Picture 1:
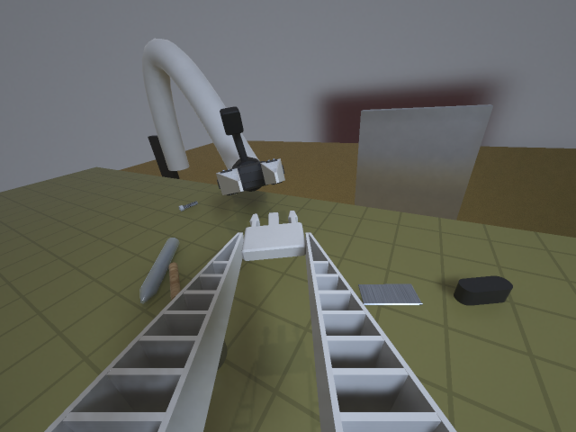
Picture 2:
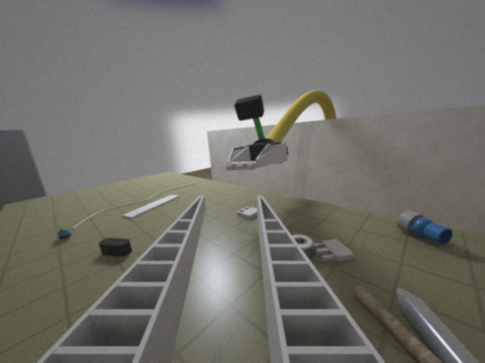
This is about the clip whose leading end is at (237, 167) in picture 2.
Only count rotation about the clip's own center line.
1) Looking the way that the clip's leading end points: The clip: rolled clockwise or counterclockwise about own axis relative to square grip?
Counterclockwise

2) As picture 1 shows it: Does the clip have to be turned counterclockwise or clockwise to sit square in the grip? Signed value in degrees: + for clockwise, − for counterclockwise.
+4
